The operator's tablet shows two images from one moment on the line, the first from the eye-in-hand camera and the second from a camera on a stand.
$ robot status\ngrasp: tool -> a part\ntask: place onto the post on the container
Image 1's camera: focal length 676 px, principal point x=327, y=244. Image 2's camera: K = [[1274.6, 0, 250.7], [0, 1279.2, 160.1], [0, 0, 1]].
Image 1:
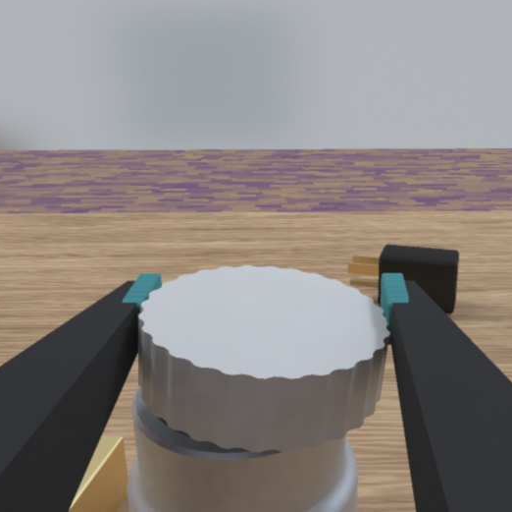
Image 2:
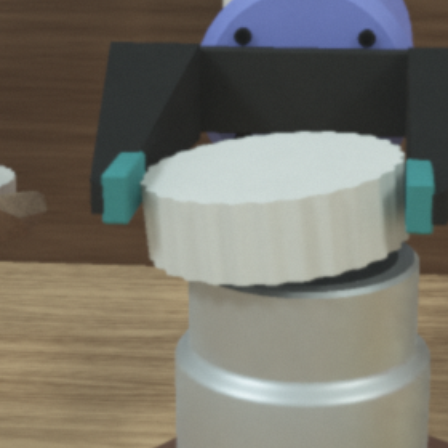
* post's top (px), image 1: x=240, y=388
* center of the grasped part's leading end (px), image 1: x=262, y=376
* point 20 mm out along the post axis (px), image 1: x=236, y=309
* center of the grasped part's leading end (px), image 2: x=279, y=239
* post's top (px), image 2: x=303, y=252
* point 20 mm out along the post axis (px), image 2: x=304, y=160
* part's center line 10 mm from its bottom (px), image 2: x=274, y=193
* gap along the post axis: 2.9 mm
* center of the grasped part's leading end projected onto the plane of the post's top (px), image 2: x=279, y=252
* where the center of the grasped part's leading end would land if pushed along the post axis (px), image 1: x=262, y=387
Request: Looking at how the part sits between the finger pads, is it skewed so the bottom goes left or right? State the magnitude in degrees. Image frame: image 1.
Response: 6 degrees left
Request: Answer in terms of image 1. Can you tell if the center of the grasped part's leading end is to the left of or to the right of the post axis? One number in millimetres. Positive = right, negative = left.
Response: 5.0
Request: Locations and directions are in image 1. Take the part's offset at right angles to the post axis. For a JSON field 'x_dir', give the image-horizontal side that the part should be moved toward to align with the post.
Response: left
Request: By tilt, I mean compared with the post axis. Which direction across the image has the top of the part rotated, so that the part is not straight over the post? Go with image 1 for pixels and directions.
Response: Right
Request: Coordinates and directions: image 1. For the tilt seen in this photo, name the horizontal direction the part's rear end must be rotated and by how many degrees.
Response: Left, 6°
